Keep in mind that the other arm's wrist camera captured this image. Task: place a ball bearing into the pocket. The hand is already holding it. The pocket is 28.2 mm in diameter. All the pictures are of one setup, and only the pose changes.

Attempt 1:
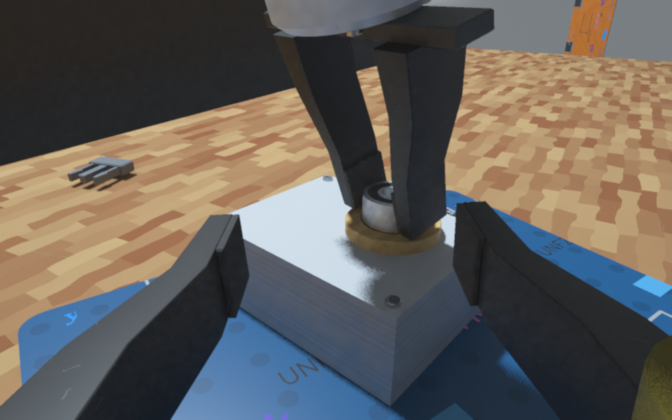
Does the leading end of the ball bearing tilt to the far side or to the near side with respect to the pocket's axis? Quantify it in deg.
0 degrees

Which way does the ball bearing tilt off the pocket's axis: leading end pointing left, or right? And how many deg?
0 degrees

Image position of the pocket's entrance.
(392, 218)

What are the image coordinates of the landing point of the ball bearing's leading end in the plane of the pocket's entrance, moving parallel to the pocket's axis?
(392, 218)

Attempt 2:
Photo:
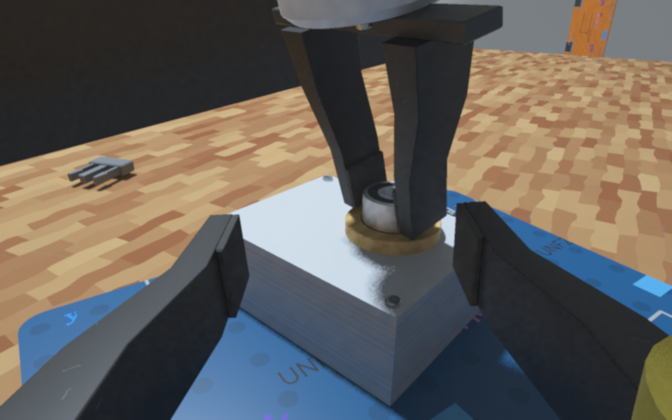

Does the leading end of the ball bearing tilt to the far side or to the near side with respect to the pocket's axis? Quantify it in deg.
0 degrees

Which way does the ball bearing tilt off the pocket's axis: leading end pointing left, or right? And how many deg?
0 degrees

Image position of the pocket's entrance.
(392, 218)

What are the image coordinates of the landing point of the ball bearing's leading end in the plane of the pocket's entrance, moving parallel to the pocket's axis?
(392, 218)

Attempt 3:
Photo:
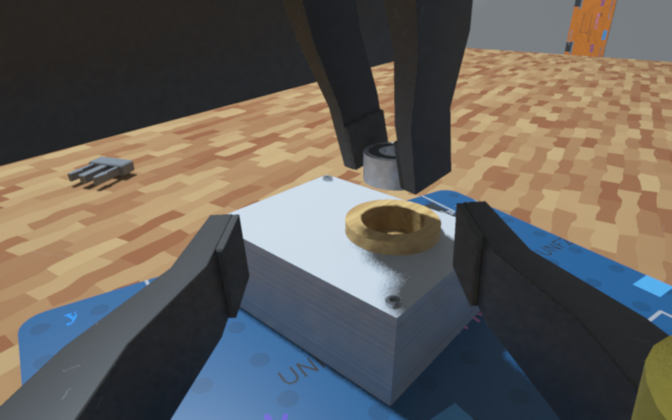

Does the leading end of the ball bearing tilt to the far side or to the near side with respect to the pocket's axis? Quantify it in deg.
near side, 1 degree

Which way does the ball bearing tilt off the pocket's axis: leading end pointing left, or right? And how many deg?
right, 1 degree

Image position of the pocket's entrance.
(392, 218)

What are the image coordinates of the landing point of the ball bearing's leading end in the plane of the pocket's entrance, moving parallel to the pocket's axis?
(392, 218)

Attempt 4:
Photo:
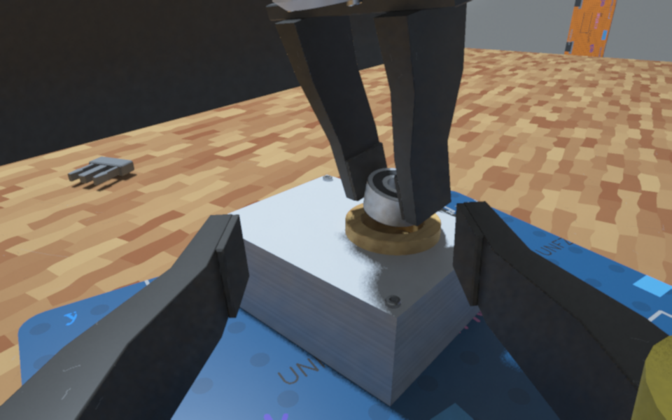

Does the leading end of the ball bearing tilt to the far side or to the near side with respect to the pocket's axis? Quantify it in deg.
far side, 8 degrees

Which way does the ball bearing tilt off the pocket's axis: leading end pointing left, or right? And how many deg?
left, 8 degrees

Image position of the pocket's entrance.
(392, 218)

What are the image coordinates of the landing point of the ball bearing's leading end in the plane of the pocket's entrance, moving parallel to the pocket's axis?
(392, 218)

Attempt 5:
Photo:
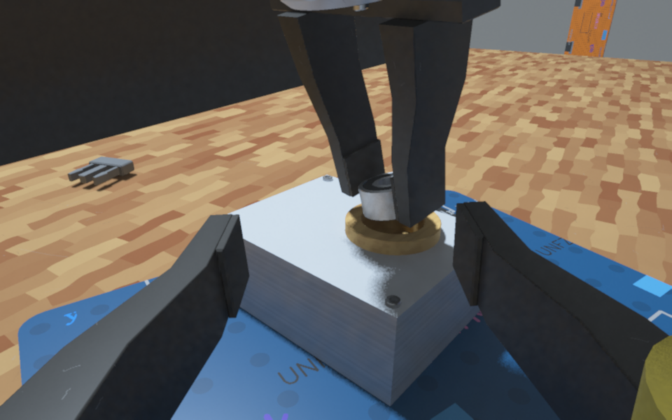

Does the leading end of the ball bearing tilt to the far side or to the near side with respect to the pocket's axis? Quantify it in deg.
near side, 4 degrees

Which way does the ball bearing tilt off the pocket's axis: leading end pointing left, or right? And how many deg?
right, 13 degrees

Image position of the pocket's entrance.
(392, 218)

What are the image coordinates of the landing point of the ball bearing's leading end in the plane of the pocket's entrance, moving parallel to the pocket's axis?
(393, 218)

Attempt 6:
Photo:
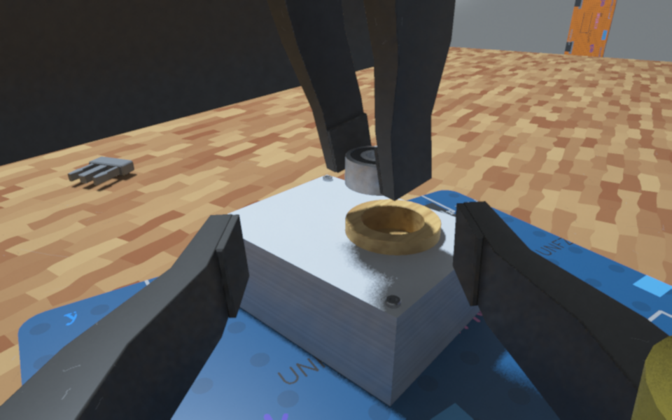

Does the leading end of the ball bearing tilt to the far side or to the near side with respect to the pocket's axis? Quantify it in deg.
0 degrees

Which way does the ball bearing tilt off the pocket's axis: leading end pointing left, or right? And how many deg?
left, 1 degree

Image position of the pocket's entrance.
(392, 218)

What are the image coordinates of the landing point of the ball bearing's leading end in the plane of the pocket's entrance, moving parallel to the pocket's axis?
(374, 218)
